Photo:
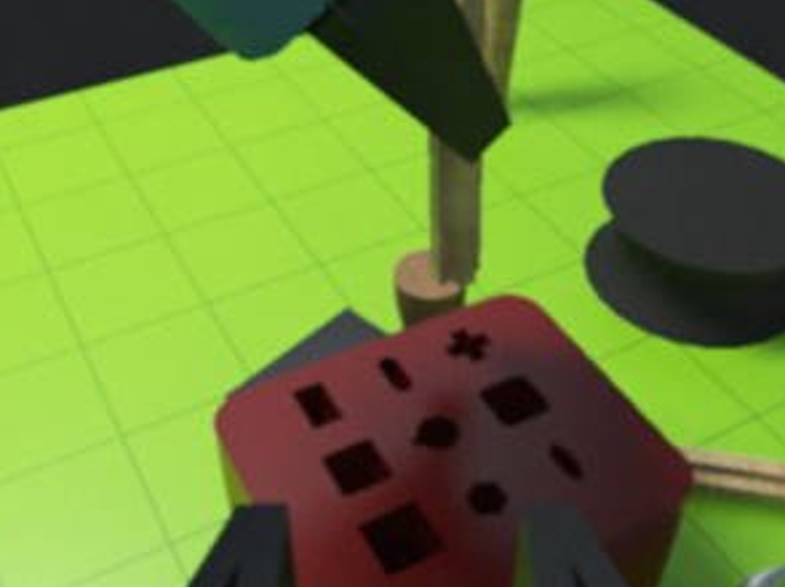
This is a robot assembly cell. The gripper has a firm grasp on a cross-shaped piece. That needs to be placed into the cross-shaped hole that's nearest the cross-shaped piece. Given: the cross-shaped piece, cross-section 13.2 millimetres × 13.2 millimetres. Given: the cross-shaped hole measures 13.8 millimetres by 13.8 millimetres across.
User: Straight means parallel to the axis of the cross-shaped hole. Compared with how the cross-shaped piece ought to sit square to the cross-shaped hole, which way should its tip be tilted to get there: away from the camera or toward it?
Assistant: Away from the camera

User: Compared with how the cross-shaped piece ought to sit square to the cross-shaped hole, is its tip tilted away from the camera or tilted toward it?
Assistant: Toward it

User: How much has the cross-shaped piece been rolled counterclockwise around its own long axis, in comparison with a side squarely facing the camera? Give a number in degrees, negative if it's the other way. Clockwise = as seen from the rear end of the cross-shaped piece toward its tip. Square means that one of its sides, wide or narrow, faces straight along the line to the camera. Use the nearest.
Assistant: 31

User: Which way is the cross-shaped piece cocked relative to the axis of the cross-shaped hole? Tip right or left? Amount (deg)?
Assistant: right, 3 deg

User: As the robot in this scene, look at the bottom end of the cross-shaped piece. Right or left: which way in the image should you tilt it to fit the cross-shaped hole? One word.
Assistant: left

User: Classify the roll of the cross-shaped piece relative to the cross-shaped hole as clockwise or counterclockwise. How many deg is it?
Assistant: 0 deg
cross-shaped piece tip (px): [455, 275]
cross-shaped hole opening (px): [468, 345]
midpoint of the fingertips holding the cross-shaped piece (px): [467, 121]
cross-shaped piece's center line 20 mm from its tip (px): [455, 213]
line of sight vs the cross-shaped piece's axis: 53 deg
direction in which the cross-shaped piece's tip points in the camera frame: [0.03, 0.78, 0.62]
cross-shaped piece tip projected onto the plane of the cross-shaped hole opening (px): [451, 344]
